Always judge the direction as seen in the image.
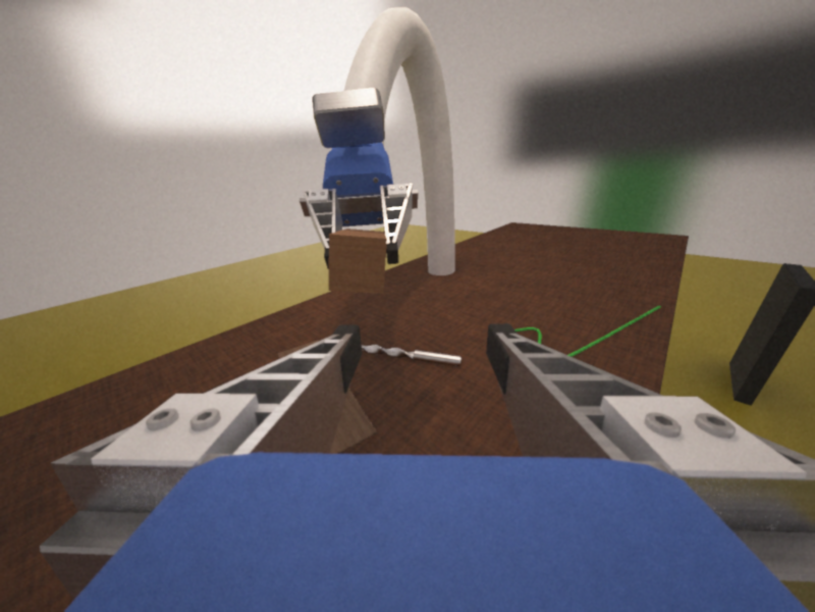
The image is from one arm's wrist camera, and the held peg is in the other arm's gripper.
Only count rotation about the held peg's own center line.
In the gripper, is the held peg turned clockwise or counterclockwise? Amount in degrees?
clockwise, 9°
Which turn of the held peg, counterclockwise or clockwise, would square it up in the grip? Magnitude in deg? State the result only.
counterclockwise, 9°
